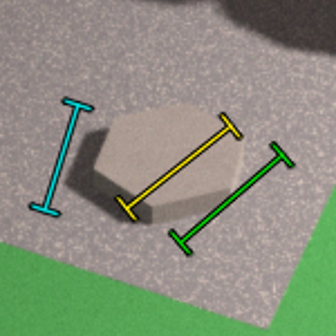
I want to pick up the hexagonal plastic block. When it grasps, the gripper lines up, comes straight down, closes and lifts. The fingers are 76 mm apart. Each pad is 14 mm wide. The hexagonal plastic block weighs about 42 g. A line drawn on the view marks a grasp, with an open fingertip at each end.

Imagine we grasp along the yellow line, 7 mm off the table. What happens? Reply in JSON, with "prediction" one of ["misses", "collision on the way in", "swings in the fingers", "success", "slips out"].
{"prediction": "success"}
